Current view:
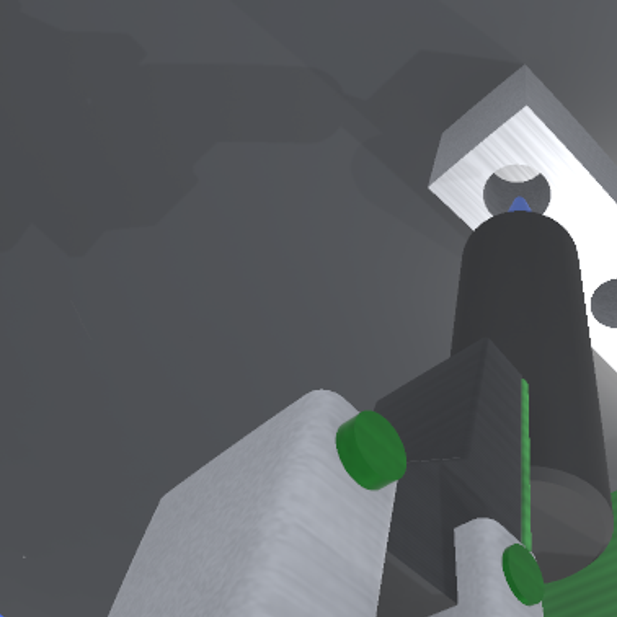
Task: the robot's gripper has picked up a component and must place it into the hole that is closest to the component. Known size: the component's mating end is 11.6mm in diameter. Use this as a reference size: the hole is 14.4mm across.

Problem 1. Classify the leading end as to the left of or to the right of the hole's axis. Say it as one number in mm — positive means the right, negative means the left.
0.5
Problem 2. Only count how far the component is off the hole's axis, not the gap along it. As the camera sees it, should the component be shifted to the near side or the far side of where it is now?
the far side
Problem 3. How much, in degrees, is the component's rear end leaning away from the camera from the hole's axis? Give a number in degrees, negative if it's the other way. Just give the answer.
0
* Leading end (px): (519, 202)
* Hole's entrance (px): (517, 195)
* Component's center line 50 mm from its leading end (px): (521, 348)
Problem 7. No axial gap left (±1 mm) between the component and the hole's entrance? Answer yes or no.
No
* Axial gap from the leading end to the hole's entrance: 12.4 mm
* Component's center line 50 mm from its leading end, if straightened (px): (520, 350)
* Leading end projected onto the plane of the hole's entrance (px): (519, 178)
